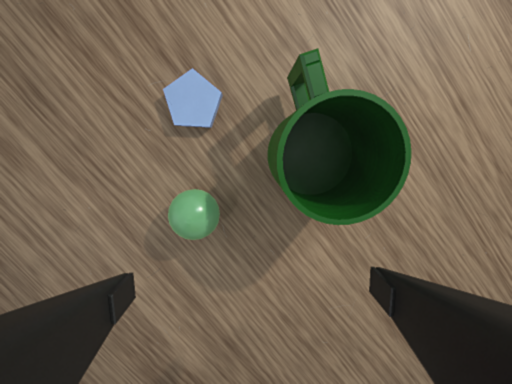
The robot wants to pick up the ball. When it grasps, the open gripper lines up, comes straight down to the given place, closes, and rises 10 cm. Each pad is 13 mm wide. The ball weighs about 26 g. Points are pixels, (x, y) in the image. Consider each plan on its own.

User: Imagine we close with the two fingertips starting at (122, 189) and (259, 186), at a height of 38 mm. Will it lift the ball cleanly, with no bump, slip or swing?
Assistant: No.

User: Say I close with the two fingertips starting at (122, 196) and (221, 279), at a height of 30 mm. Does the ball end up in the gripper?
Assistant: No.
